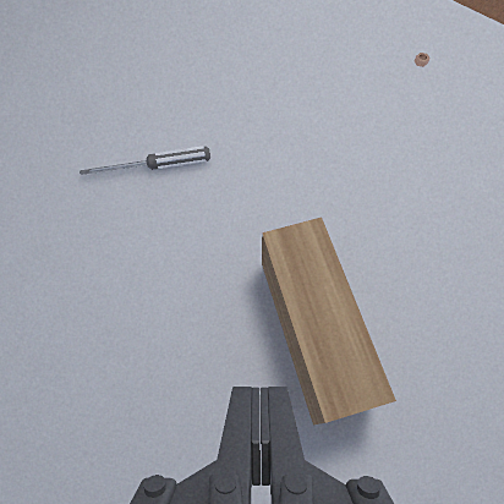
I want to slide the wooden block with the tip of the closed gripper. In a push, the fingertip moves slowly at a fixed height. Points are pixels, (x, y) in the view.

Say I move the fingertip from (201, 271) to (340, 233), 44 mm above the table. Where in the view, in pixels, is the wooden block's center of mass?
(317, 321)

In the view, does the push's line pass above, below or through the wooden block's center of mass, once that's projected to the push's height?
Above it

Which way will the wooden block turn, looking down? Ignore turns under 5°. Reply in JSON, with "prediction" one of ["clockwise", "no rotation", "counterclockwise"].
{"prediction": "clockwise"}
